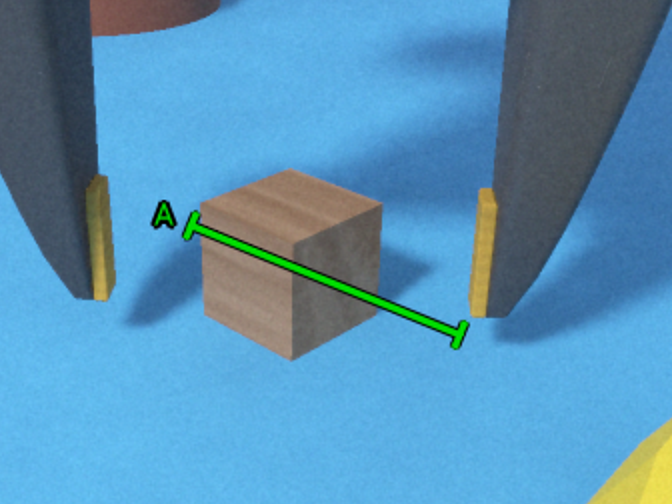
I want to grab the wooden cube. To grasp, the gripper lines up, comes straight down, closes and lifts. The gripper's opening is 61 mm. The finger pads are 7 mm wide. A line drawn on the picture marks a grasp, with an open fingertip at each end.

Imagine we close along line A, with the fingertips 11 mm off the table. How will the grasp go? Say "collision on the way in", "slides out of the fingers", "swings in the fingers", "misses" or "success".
success
